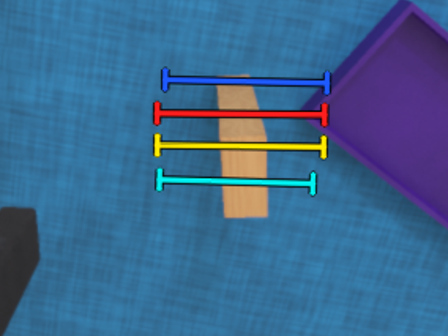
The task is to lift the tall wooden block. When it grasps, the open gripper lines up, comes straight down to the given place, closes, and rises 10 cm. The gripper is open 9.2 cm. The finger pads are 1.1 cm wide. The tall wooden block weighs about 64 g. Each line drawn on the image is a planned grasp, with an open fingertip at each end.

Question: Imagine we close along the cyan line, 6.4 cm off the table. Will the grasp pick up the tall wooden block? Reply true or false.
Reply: true
